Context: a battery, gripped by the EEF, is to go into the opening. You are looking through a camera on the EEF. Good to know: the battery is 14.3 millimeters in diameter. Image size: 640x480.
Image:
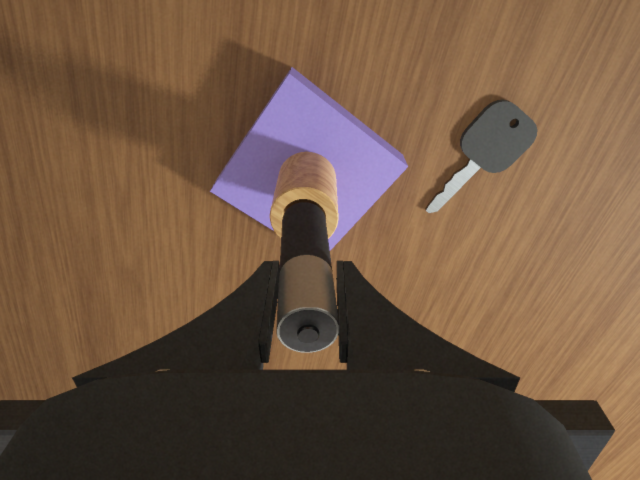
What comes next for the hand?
Tilt the battery's rear end 3° left, pivoting on its leading end. Move the battery 3.8 mm away from the camera. Then guide it straight in.
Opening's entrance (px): (304,218)
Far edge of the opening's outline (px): (302,237)
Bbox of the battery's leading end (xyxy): [282, 201, 325, 239]
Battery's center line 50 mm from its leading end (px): (308,331)
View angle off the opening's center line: 30°
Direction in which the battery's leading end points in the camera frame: [-0.06, -0.54, 0.84]
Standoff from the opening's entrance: 8.1 mm
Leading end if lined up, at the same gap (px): (302,230)
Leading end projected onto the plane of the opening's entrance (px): (305,209)
